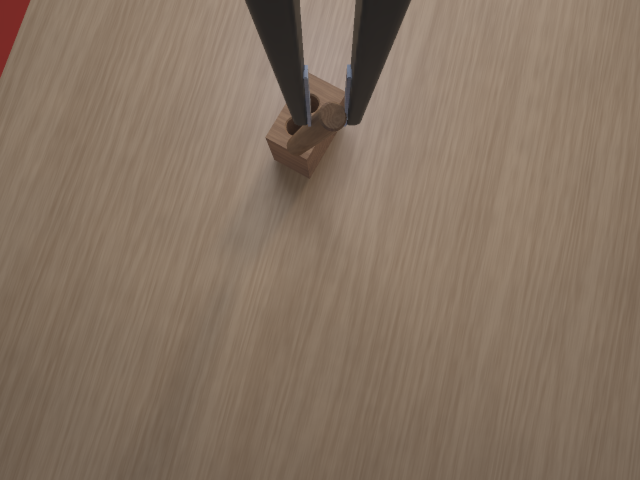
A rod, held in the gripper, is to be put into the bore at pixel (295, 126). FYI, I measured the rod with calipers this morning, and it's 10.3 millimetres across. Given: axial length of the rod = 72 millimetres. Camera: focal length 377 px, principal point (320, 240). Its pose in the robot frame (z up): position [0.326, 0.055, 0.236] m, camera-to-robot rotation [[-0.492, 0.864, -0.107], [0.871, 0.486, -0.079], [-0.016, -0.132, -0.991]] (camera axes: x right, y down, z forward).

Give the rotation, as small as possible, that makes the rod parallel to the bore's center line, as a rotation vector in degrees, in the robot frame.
[19, -4, 0]
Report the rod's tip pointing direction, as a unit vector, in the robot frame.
[-0.07, -0.33, -0.94]
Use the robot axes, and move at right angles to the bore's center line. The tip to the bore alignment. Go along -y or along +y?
-y
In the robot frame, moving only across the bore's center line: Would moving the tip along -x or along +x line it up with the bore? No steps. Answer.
-x
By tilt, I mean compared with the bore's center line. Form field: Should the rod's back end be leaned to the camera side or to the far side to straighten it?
The back end should be leaned 16° to the far side.
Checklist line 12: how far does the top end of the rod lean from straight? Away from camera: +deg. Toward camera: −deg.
-16°
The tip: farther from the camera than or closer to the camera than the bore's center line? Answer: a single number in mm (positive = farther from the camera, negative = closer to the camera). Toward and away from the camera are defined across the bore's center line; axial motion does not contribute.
-14.5
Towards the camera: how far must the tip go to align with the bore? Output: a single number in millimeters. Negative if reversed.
-14.5
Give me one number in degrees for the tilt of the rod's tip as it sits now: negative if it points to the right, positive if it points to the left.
+12°
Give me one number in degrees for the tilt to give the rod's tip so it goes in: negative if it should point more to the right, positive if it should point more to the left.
-12°
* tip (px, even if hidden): (296, 146)
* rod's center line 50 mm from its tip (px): (318, 128)
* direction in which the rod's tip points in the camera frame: [-0.24, -0.09, 0.97]
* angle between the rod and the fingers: 24°
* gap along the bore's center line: 7.5 mm
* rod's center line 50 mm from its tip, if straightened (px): (286, 99)
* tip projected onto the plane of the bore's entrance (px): (297, 151)
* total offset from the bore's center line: 14.7 mm
